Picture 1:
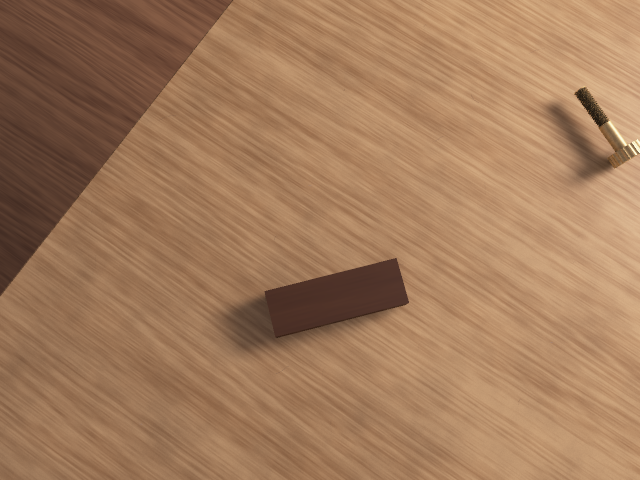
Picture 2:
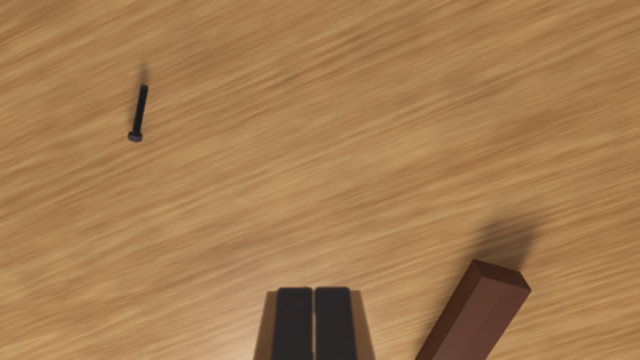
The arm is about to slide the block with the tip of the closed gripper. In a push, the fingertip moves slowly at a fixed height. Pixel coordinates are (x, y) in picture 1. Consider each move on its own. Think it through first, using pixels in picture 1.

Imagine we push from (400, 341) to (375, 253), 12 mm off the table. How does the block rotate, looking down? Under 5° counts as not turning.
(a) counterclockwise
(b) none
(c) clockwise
Center of mass: (336, 298)
Looking along the push, its line passes 43 mm right of the center of mass.
Pushing on the right turns it counterclockwise.
Answer: a

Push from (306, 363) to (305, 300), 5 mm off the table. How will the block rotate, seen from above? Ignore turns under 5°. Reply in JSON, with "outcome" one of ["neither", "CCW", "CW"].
Center of mass: (336, 298)
Looking along the push, its line passes 26 mm left of the center of mass.
Pushing on the left turns it clockwise.
Answer: {"outcome": "CW"}

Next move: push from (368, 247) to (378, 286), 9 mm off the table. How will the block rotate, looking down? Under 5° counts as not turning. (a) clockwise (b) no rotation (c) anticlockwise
Center of mass: (336, 298)
Looking along the push, its line passes 38 mm left of the center of mass.
Pushing on the left turns it clockwise.
Answer: a

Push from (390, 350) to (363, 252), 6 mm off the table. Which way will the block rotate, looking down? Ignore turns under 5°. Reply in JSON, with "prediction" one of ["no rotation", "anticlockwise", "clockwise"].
Center of mass: (336, 298)
Looking along the push, its line passes 34 mm right of the center of mass.
Pushing on the right turns it counterclockwise.
Answer: {"prediction": "anticlockwise"}

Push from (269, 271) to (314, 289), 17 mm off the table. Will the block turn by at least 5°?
Center of mass: (336, 298)
Looking along the push, its line passes 1 mm right of the center of mass.
The fingertip meets that side 54° from head-on, so it slides along it, and the force ends up right of the center of mass.
That turns it counterclockwise.
Answer: Yes.

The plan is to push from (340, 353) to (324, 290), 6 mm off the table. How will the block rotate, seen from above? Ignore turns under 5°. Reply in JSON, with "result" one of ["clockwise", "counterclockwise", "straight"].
Center of mass: (336, 298)
Looking along the push, its line passes 8 mm left of the center of mass.
Pushing on the left turns it clockwise.
Answer: {"result": "clockwise"}
